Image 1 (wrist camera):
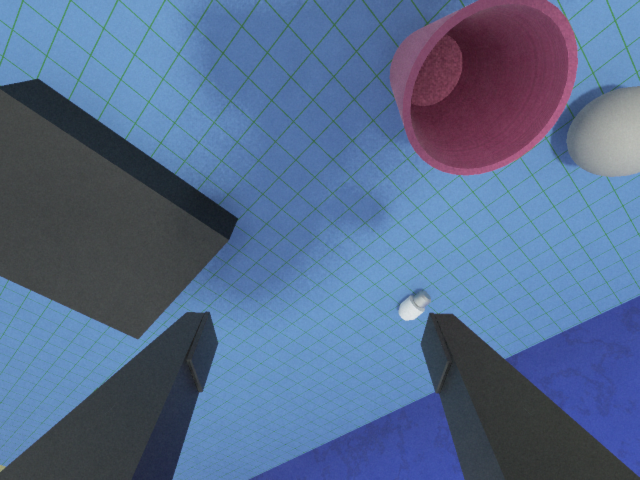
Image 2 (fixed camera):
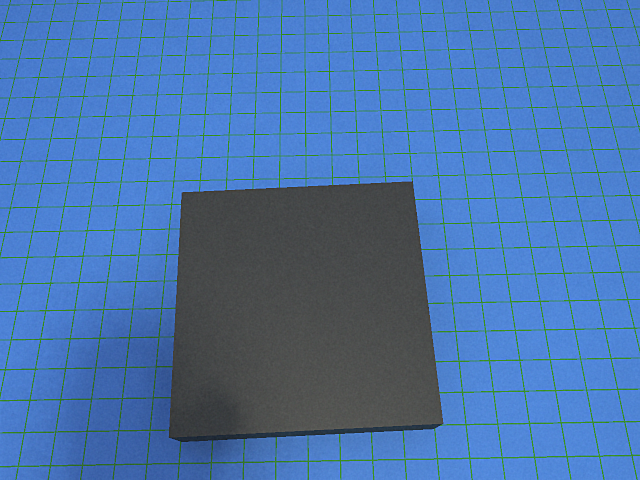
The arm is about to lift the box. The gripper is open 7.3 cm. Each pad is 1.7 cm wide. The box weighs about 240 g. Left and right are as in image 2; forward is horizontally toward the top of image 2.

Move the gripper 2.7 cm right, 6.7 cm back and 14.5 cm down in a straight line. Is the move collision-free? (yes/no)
no
